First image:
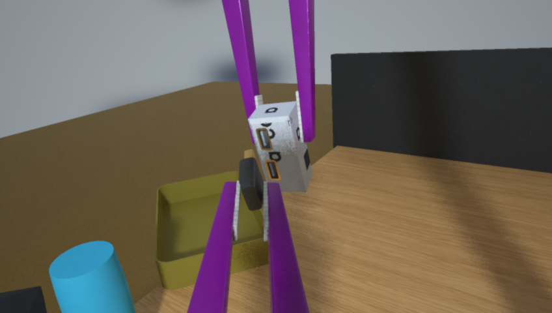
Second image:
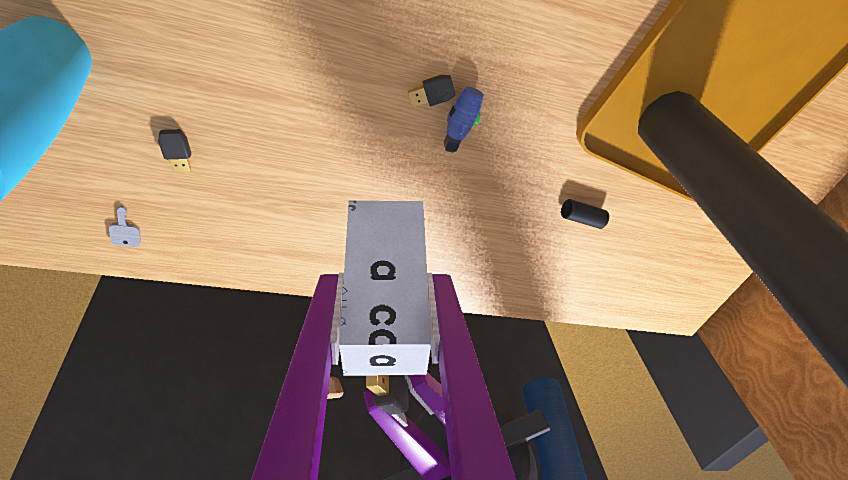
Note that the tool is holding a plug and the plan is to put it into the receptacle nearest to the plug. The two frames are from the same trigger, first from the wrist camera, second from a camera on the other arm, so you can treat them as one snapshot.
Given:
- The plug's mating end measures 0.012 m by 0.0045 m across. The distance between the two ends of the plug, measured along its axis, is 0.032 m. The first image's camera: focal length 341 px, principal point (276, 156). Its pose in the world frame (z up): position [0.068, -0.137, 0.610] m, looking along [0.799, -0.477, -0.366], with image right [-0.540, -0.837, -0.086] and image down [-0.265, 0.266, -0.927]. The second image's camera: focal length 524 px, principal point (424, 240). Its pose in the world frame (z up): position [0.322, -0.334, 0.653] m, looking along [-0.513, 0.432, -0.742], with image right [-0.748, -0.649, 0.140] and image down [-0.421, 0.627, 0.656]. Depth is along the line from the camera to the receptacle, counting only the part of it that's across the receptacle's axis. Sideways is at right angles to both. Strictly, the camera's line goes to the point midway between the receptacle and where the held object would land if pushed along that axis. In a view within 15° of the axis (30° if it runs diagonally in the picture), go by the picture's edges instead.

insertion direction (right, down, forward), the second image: [0.06, -0.62, -0.78]
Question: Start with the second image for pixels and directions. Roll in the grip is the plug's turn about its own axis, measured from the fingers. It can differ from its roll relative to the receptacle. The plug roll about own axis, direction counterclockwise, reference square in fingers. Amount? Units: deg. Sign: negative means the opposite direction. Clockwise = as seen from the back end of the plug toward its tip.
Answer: 17.2
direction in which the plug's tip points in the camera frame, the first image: [-0.06, -0.57, 0.82]
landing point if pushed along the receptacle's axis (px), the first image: (264, 139)
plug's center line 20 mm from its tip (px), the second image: (390, 385)
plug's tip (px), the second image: (371, 369)
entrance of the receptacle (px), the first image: (264, 139)
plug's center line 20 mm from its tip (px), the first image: (251, 182)
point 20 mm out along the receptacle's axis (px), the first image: (252, 157)
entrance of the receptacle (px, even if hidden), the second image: (370, 341)
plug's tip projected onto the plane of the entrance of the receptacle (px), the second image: (370, 341)
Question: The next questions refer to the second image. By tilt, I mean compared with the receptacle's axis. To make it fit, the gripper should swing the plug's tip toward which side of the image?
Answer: Right
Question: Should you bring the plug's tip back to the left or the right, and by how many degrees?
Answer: The right, 20.0°
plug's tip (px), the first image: (251, 158)
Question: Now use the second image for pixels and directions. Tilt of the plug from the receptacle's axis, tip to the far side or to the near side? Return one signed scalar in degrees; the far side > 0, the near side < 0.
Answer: -4.4
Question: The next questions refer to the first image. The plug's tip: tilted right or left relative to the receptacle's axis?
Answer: left
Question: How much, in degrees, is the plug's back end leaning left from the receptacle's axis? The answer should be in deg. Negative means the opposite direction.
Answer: -18.2
